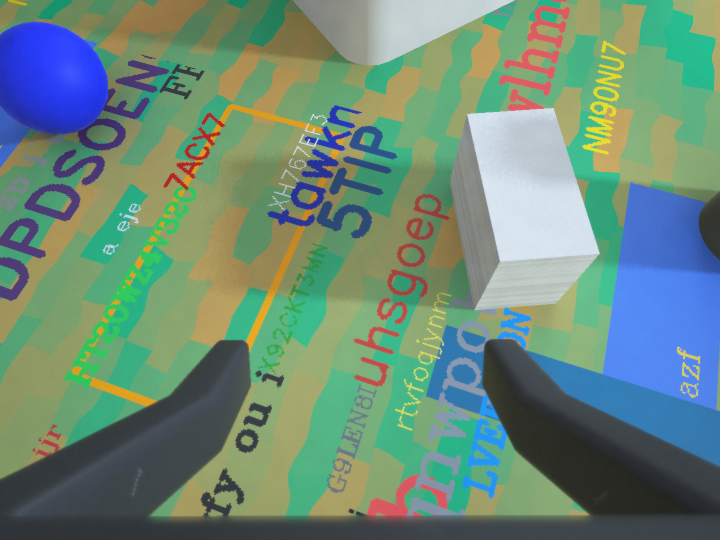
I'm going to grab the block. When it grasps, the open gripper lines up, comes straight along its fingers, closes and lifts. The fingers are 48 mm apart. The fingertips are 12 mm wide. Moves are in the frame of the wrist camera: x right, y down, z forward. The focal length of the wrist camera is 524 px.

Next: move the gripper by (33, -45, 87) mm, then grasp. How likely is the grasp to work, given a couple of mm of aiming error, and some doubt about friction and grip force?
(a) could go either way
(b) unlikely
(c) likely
b
